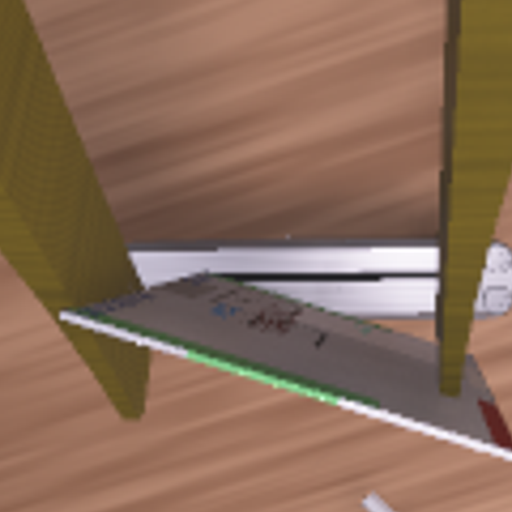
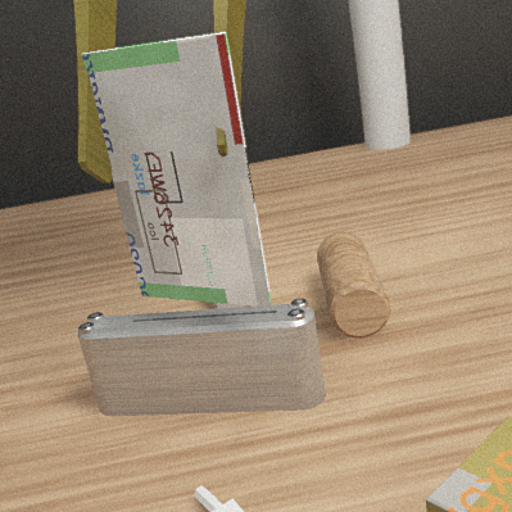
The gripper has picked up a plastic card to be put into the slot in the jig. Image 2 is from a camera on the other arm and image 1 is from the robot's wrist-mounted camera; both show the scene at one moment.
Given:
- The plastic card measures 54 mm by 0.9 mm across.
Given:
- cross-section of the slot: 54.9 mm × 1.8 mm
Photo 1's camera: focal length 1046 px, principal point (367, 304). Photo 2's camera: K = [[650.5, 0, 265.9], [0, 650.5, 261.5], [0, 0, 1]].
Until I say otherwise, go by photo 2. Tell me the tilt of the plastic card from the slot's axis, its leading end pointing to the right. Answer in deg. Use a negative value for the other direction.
0

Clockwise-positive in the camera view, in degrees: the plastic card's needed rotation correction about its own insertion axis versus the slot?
-18°

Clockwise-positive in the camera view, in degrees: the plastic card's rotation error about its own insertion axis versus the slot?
18°

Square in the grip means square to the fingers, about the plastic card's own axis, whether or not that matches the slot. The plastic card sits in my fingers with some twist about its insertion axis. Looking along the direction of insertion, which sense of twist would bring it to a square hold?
Counterclockwise

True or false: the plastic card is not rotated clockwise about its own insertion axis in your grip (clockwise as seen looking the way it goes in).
False

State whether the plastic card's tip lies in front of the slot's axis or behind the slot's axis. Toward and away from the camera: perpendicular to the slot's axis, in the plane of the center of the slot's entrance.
in front

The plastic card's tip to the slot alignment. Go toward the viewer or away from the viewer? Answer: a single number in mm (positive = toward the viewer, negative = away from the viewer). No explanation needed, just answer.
-7.8
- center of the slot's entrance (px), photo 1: (321, 276)
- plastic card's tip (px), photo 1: (338, 314)
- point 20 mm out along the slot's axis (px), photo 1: (313, 283)
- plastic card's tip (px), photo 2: (203, 301)
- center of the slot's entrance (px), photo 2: (203, 316)
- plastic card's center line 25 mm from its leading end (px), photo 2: (189, 234)
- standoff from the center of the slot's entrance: 9.2 mm
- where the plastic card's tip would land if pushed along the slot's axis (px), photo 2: (208, 324)
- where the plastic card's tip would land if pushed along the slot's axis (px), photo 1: (341, 310)
